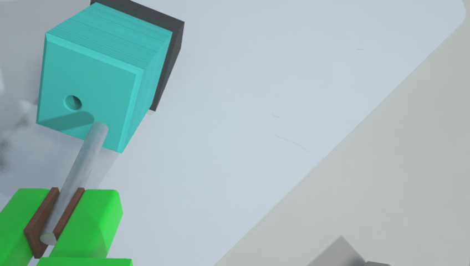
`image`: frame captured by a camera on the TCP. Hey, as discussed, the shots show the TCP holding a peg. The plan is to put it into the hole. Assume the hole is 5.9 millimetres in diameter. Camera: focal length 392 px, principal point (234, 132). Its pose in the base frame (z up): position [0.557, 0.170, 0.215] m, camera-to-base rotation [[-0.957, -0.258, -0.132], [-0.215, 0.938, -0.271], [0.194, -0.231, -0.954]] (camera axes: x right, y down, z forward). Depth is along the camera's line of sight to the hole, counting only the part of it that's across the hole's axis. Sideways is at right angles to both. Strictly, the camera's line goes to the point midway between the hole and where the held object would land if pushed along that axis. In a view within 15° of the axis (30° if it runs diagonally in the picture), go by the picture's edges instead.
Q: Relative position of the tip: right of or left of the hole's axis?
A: Right

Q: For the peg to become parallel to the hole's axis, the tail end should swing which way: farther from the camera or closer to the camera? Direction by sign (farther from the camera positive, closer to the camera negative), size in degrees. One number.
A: -3.6

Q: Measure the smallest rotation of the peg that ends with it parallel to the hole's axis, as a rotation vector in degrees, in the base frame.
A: [7, 4, -5]

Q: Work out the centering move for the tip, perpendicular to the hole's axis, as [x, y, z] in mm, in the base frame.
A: [13.5, -0.9, -0.4]
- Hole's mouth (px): (72, 103)
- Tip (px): (100, 127)
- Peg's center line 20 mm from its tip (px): (81, 169)
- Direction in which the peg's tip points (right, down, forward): [0.02, -0.65, 0.76]
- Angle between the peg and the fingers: 8.8°
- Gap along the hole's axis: 8.4 mm
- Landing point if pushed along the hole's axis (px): (109, 115)
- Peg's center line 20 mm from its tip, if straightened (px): (74, 161)
